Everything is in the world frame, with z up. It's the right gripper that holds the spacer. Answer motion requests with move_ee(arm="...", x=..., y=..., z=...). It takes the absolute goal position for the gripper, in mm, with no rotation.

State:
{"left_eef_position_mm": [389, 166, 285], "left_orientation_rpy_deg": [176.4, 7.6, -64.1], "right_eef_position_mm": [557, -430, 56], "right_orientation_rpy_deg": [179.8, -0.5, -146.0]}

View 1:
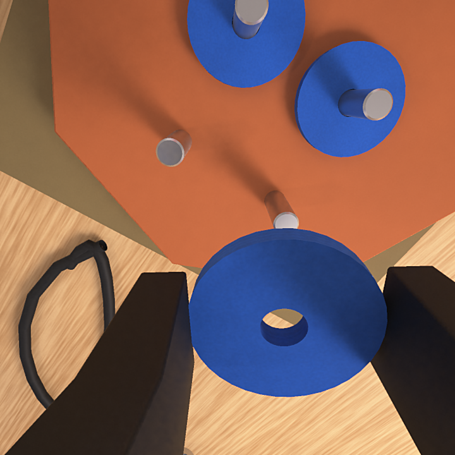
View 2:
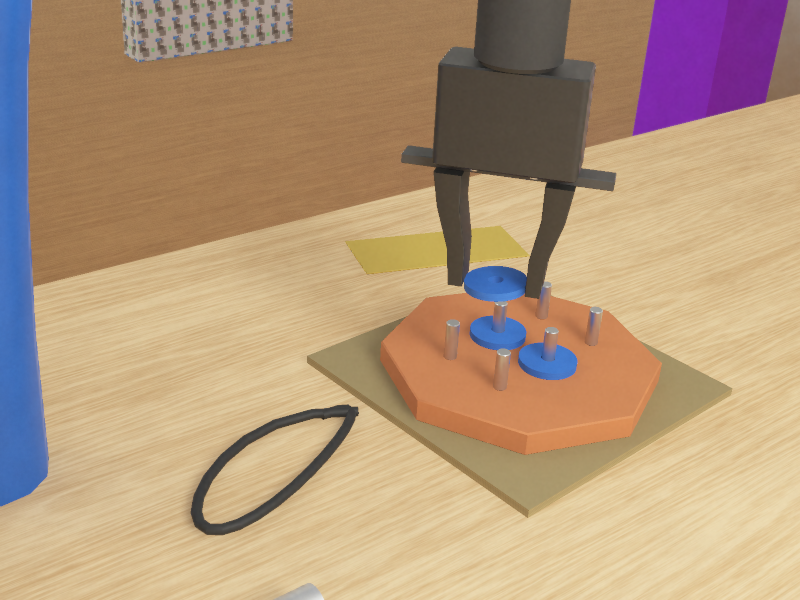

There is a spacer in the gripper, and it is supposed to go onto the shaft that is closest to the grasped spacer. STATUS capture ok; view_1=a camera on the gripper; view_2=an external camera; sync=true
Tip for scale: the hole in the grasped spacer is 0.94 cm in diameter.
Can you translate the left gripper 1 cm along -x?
move_ee(arm="left", x=379, y=166, z=285)

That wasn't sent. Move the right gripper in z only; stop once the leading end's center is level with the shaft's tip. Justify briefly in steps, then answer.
Now at [557, -430, 56]
Move by [0, 0, -44]
x: 557 + 0 = 557
y: -430 + 0 = -430
z: 56 - 44 = 12
=> move_ee(arm="right", x=557, y=-430, z=12)

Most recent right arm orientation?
[179.8, -0.5, -146.0]
